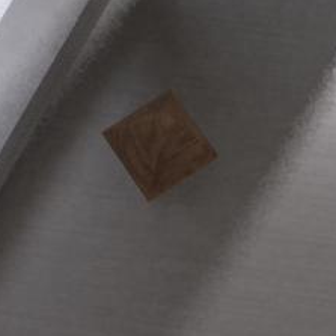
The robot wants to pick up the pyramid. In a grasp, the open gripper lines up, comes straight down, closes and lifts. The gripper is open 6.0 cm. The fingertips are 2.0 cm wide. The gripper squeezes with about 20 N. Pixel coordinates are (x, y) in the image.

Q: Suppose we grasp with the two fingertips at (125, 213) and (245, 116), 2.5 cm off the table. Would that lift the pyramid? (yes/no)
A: no
